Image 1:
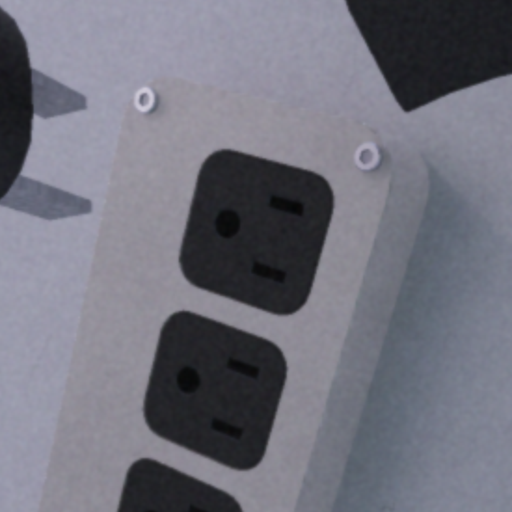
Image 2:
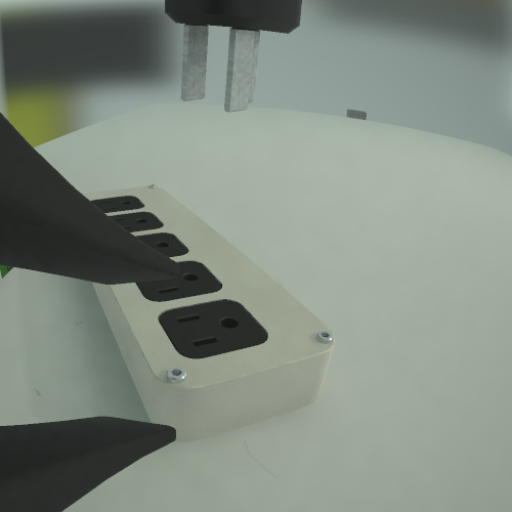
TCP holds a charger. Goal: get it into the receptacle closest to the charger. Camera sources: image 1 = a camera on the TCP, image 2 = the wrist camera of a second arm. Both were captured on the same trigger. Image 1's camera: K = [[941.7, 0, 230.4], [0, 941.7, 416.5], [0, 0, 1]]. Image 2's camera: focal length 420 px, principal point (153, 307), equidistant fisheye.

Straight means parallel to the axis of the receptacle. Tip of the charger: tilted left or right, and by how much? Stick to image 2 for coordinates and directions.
Left by 3°
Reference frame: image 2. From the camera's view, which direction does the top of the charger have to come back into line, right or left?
Left
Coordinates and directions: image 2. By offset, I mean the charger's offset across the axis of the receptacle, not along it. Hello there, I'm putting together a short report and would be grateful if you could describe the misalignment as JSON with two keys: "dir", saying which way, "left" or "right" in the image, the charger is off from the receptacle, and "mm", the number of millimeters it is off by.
{"dir": "right", "mm": 1.2}
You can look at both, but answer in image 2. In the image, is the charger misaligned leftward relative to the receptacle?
No
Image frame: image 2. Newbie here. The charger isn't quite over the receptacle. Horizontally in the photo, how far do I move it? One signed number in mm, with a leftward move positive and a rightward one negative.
+1.2 mm
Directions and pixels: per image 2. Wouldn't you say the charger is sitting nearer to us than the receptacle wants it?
Yes
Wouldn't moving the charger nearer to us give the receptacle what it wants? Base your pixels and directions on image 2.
No
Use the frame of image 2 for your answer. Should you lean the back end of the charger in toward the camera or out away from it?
away
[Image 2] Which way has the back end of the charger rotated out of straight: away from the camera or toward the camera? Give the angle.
Toward the camera, 7°
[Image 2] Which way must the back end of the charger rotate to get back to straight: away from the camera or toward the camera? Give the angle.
Away from the camera, 7°
